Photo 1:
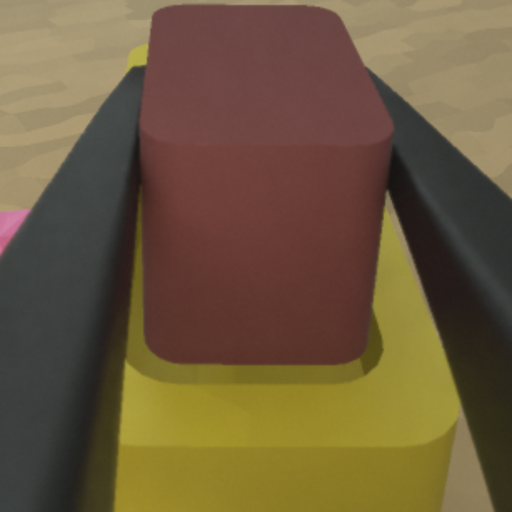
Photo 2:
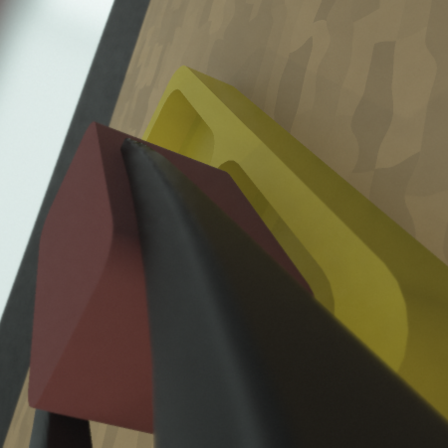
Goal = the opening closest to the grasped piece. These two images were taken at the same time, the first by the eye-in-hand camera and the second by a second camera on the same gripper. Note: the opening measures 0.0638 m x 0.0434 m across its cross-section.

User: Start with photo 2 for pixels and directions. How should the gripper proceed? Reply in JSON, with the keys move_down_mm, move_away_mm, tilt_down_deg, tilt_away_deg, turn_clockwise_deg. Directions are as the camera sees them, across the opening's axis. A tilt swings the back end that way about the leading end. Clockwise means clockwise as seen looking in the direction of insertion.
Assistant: {"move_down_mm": -0.4, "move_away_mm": 1.9, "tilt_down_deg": 0, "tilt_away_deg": 0, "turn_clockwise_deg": 0}
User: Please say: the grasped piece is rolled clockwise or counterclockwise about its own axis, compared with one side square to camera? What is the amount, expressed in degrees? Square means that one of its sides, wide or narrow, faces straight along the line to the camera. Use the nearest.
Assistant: Clockwise, 31.4 degrees
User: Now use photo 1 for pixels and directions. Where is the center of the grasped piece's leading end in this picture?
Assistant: (246, 251)
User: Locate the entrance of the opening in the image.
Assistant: (242, 254)
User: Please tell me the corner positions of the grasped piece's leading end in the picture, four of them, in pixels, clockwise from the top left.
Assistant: (155, 170), (320, 171), (376, 365), (141, 364)
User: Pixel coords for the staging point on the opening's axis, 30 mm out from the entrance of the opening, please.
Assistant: (247, 114)
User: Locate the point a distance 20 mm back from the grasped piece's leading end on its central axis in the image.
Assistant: (250, 158)
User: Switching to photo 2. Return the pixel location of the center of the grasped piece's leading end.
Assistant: (224, 284)
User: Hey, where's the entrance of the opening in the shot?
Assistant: (228, 283)
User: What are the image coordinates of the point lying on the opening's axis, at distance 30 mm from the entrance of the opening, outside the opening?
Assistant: (112, 247)
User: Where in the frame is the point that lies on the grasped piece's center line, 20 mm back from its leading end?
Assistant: (146, 259)
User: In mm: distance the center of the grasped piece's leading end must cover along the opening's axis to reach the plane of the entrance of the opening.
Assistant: 2 mm
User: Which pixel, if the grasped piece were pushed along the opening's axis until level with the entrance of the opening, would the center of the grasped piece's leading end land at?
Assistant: (232, 286)
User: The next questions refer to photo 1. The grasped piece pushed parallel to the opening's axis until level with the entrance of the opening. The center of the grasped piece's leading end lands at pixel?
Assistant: (246, 260)
